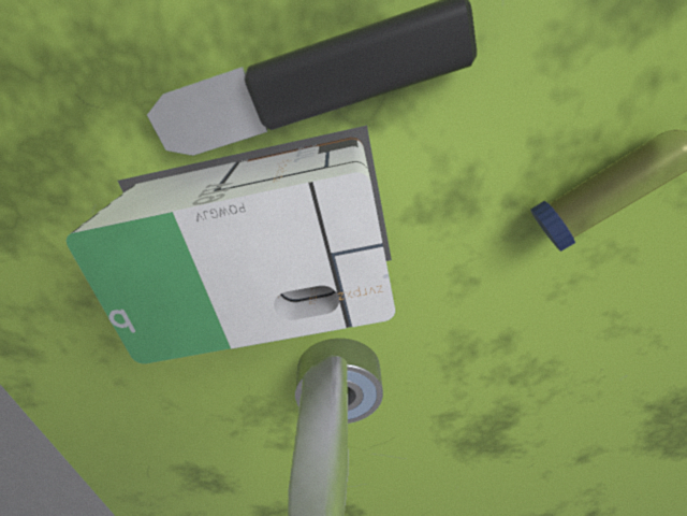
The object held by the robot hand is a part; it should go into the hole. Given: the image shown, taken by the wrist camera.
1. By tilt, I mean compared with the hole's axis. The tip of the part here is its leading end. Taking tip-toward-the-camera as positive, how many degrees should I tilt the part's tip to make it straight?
3 degrees
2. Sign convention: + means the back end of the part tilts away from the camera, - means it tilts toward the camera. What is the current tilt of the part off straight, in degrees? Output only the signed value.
-3
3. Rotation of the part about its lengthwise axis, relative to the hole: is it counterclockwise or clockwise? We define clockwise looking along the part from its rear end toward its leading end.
Counterclockwise
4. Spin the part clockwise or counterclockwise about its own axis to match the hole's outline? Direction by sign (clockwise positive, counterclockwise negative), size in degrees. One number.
24
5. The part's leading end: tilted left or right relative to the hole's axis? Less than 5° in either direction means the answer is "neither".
neither
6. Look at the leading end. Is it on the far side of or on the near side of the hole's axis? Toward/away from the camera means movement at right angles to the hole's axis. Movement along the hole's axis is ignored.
Far side
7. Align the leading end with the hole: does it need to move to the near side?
Yes
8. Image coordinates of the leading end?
(325, 364)
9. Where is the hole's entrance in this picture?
(306, 303)
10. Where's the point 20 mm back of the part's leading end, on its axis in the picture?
(322, 408)
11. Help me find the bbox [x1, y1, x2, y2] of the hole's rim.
[274, 285, 339, 319]
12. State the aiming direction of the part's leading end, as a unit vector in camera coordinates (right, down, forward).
[0.00, -0.42, 0.91]
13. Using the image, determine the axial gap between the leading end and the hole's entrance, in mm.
1.6
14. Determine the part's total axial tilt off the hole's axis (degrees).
3
